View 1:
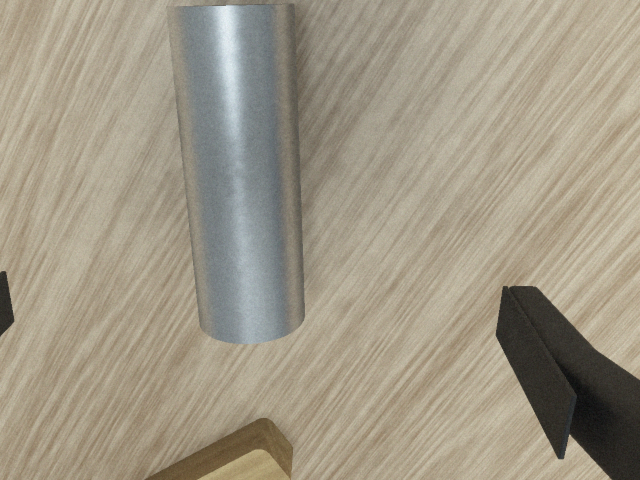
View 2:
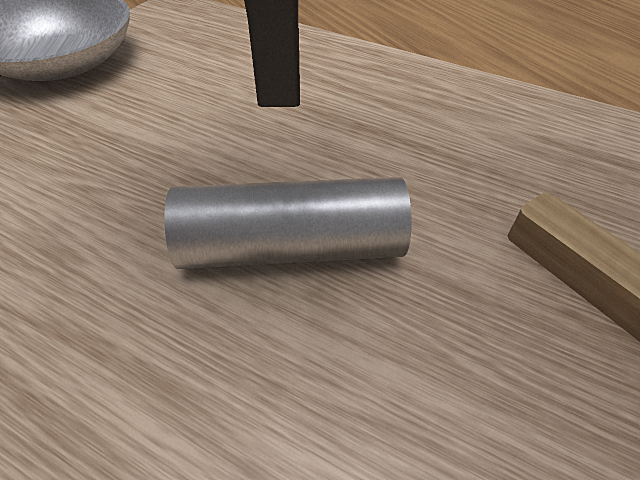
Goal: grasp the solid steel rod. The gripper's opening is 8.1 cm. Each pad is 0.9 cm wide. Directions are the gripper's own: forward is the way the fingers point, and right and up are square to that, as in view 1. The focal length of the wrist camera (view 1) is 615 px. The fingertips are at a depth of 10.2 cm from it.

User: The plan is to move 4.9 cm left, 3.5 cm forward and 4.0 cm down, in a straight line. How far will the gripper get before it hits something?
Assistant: All the way

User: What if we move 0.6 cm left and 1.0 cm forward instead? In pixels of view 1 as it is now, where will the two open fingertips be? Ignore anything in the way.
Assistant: [3, 271] and [452, 284]
